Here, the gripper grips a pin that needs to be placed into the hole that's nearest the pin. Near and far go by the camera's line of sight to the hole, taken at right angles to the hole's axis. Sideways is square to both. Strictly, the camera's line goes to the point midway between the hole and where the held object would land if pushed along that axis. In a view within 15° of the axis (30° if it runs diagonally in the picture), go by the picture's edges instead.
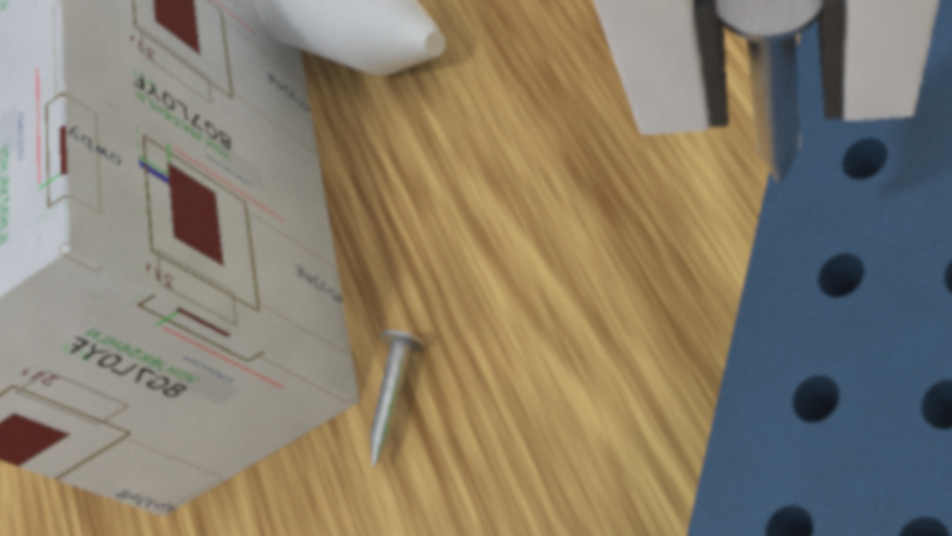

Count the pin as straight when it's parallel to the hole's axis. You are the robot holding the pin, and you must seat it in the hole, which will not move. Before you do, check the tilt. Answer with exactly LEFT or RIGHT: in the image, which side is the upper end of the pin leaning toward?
RIGHT
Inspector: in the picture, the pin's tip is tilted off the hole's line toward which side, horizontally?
Left
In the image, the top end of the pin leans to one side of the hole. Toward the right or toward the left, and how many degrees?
Toward the right, 17.3°
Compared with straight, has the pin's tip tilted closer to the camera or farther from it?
Farther from the camera.
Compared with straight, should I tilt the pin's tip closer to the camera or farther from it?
Closer to the camera.
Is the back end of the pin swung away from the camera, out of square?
No
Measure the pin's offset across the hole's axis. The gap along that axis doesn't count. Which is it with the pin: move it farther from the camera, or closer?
Move it closer to the camera, 3.1 mm.
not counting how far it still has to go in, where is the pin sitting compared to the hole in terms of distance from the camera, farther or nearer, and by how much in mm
farther, 3.1 mm
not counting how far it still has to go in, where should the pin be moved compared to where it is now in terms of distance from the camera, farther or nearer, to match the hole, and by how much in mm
nearer, 3.1 mm
